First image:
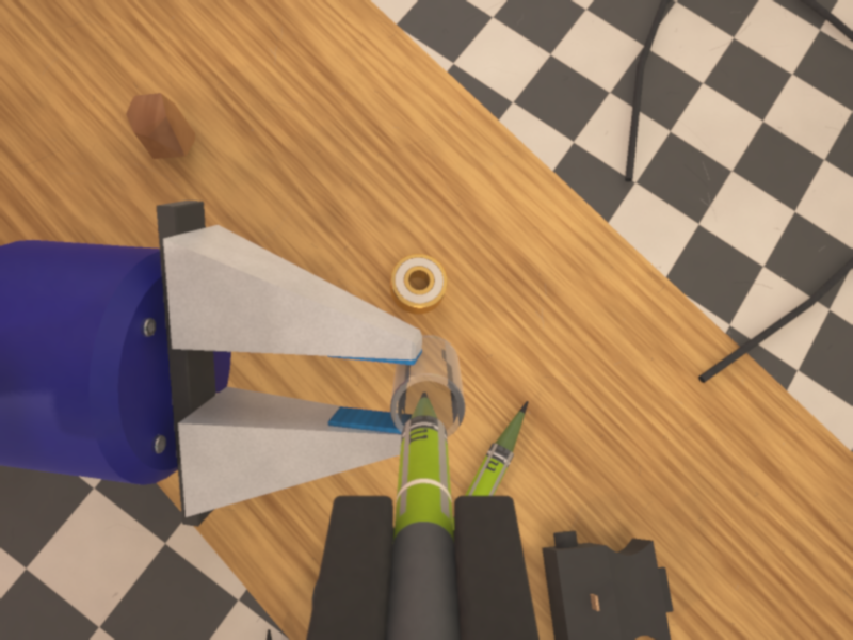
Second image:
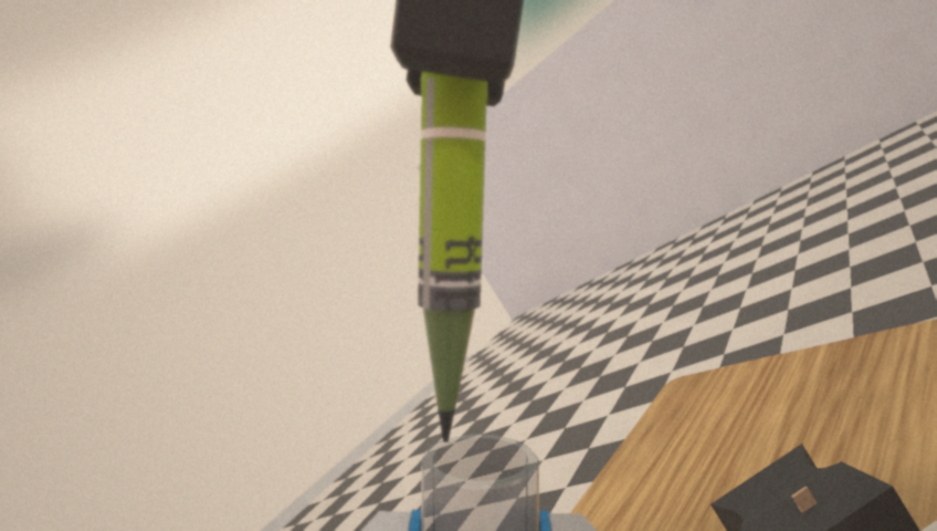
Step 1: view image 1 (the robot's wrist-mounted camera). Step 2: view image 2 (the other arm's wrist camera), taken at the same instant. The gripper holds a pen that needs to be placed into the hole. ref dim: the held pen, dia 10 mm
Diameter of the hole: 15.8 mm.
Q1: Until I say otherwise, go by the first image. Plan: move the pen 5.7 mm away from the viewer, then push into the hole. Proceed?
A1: Yes. It's already straight, so go ahead.
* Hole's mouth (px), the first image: [427, 409]
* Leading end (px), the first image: [424, 393]
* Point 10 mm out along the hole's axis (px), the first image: [427, 426]
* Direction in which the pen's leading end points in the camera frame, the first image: [0.00, -0.30, 0.95]
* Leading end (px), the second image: [445, 441]
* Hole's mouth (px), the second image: [480, 457]
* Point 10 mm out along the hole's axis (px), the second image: [480, 398]
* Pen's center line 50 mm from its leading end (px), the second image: [453, 128]
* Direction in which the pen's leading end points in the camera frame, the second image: [-0.03, 0.99, 0.11]
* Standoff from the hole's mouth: 3.2 mm
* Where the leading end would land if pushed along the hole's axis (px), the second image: [445, 459]
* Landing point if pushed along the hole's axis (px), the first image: [424, 388]

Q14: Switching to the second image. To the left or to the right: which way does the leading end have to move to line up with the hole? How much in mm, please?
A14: Right, 5.7 mm
